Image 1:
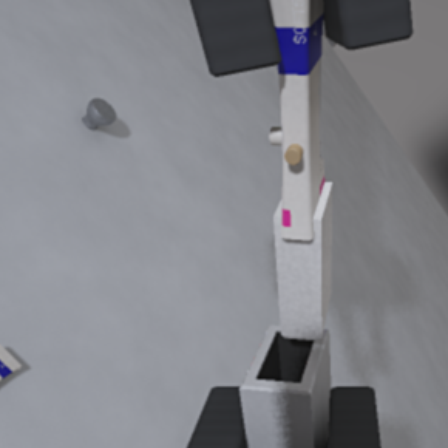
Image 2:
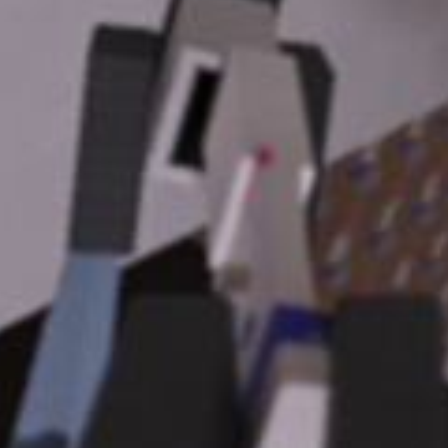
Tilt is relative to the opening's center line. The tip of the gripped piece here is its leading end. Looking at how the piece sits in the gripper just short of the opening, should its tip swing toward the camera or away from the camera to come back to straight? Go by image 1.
Its tip should swing 6° toward the camera.
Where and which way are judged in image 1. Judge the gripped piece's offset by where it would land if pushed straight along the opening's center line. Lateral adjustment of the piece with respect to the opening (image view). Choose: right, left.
Left
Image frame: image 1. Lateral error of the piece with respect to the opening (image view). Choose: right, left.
Right
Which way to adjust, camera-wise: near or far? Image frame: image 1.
Near.
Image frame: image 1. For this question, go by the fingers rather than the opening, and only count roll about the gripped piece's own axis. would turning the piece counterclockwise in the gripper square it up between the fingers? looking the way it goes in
yes
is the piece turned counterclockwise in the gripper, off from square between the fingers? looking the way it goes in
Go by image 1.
no
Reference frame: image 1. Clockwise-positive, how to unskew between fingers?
-17°
